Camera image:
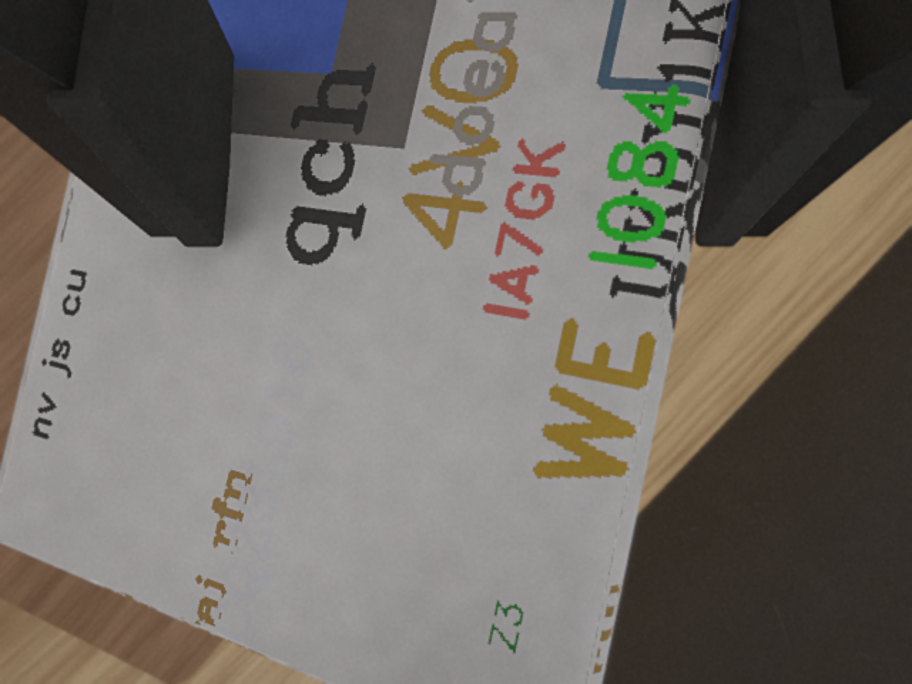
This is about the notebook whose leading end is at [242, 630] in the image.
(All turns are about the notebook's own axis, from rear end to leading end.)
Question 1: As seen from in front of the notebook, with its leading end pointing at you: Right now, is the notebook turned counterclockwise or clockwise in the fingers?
counterclockwise
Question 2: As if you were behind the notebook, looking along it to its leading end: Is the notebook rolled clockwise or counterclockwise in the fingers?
clockwise
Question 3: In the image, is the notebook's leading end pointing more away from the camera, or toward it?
away
